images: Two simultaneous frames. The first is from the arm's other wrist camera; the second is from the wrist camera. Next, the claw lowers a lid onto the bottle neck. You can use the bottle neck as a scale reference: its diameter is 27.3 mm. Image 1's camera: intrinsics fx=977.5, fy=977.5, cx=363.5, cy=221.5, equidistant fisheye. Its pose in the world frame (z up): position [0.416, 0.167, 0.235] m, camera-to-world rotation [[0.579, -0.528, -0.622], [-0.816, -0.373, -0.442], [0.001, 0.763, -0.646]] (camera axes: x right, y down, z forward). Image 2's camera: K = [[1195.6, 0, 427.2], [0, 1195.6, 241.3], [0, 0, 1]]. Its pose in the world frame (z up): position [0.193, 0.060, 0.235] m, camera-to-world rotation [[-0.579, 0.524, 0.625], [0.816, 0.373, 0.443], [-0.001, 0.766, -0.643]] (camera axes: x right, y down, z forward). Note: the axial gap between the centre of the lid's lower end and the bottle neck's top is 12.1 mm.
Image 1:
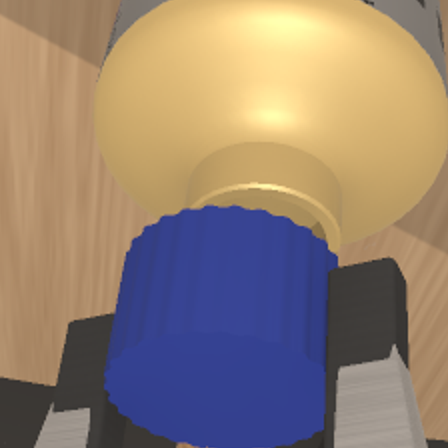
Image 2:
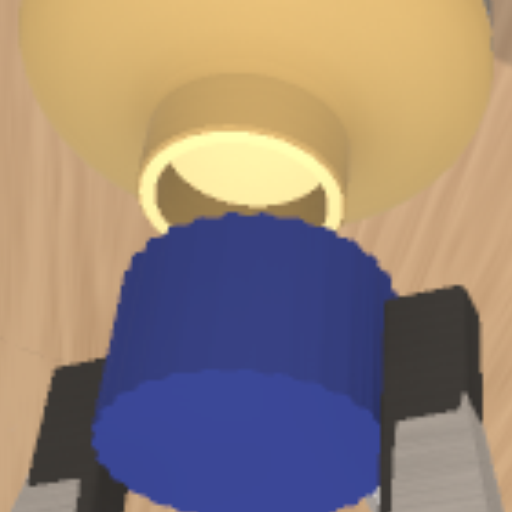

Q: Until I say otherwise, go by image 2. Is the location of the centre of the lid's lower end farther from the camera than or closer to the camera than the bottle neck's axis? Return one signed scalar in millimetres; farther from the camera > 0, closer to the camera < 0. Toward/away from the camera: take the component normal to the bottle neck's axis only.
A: +5
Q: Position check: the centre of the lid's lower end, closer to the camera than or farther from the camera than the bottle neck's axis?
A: Farther
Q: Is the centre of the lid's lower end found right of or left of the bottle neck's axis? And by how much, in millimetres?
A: Right, 4 mm
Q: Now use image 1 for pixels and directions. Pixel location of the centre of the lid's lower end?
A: (233, 277)
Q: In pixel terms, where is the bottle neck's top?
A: (260, 240)
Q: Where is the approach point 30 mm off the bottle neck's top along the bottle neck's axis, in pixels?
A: (248, 393)
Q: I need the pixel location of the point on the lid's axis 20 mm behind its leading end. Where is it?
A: (222, 386)
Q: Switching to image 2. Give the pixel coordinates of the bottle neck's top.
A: (242, 203)
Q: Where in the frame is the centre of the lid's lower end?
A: (261, 303)
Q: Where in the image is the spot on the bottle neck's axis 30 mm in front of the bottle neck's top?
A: (215, 399)
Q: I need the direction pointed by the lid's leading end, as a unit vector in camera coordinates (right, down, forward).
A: [0.00, -0.76, 0.64]
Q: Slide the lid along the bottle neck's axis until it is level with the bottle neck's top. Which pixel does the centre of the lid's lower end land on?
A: (270, 230)
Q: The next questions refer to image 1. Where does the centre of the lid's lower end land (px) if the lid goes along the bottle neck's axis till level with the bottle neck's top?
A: (239, 219)
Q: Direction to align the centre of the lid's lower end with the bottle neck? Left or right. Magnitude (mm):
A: Right, 4 mm
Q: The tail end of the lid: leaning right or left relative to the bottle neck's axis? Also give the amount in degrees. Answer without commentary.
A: 0 deg
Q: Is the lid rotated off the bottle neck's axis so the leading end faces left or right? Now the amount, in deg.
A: 0 deg
